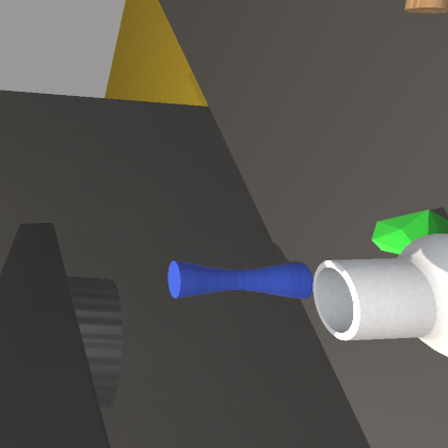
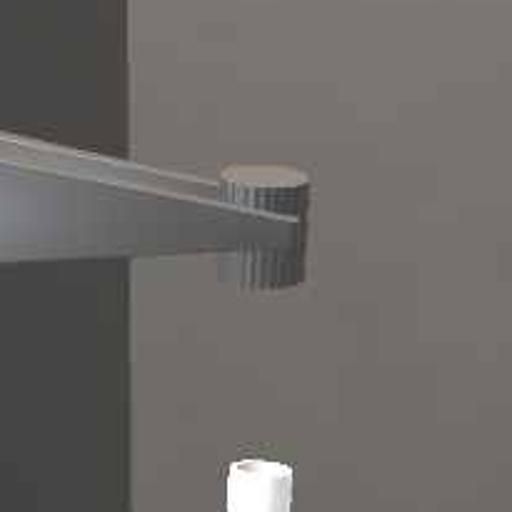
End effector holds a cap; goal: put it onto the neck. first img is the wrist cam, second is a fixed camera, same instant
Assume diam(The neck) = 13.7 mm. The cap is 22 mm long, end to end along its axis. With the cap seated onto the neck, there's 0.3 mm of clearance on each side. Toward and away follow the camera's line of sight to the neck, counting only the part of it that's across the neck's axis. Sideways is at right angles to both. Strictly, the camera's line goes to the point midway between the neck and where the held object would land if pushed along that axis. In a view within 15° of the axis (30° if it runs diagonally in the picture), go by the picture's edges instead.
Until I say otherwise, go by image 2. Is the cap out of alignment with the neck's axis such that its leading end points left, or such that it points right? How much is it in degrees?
Right, 1°
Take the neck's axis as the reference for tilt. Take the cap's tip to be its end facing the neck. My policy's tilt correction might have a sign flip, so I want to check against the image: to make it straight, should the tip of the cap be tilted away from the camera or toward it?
The tip should be tilted toward the camera.
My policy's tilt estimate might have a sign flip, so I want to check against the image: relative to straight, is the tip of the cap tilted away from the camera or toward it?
The tip is tilted away from the camera.
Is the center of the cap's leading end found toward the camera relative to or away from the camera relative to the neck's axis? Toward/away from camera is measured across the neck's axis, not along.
Away
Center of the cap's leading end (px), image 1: (108, 339)
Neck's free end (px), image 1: (333, 299)
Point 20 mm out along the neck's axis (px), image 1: (227, 302)
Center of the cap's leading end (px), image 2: (259, 276)
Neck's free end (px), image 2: (261, 468)
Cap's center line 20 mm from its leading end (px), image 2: (264, 186)
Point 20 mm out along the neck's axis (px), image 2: (267, 378)
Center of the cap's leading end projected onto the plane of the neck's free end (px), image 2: (246, 462)
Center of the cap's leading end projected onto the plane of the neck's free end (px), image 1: (340, 330)
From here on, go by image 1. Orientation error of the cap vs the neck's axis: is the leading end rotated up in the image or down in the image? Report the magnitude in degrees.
Down, 5°
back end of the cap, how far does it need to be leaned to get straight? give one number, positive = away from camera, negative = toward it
+5°
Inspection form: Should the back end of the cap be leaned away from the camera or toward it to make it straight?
The back end should be leaned 5° away from the camera.
